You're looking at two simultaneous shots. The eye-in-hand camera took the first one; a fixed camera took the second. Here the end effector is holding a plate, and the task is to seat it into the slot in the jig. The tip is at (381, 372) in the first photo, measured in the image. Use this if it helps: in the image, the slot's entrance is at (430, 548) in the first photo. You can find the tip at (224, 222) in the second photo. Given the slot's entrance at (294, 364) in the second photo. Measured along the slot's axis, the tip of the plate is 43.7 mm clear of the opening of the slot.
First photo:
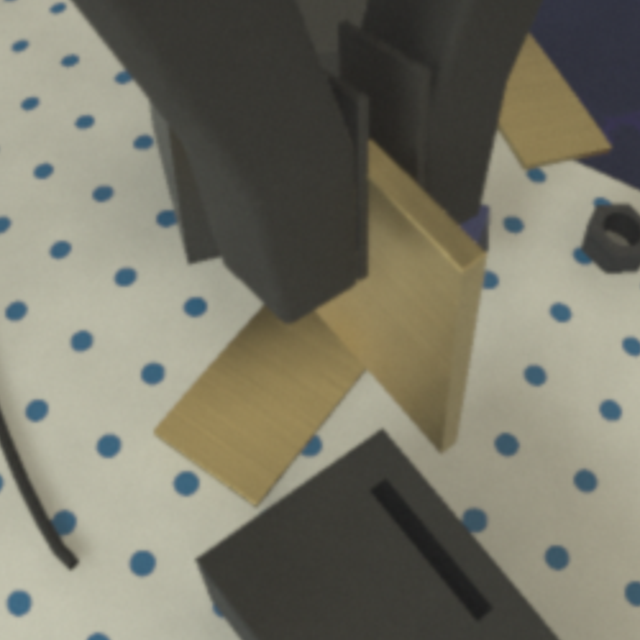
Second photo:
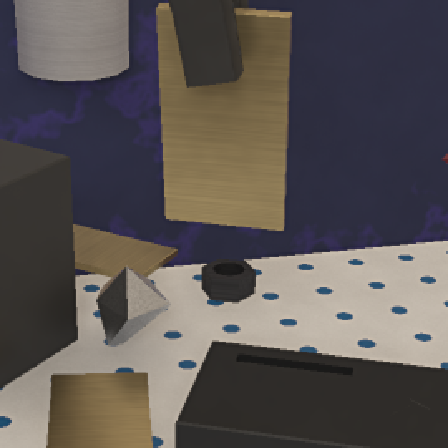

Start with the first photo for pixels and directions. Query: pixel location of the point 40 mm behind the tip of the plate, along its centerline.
(369, 254)
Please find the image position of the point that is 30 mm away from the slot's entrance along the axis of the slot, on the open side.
(458, 500)
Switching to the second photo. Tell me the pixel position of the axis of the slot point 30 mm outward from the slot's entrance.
(300, 273)
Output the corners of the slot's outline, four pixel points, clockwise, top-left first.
(238, 353), (353, 368), (352, 375), (235, 361)
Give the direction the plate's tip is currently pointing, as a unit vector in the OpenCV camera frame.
[0.02, 0.76, 0.65]
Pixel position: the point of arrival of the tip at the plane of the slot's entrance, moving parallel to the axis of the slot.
(221, 357)
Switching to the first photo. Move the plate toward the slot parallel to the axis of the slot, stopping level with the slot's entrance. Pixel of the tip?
(359, 469)
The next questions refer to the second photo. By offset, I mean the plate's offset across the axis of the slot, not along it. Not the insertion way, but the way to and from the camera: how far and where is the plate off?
2 mm too far from the camera
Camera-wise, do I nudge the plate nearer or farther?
nearer
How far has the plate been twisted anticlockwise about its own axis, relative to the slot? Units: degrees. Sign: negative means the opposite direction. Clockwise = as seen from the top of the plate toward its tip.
1
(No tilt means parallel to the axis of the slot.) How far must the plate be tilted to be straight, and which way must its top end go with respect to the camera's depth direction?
10 degrees, top end away from the camera
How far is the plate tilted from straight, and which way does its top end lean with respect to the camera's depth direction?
10 degrees, top end toward the camera
